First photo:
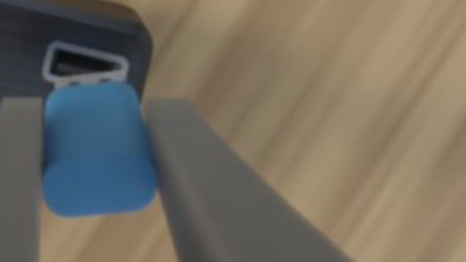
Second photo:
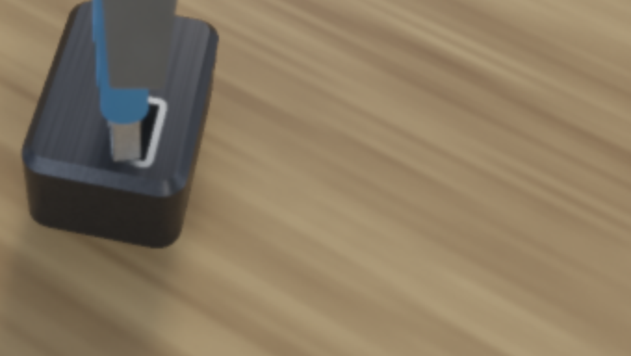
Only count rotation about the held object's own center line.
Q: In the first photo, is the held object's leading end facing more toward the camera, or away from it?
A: away

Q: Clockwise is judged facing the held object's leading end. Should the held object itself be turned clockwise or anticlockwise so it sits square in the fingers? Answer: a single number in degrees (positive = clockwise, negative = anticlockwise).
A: -6
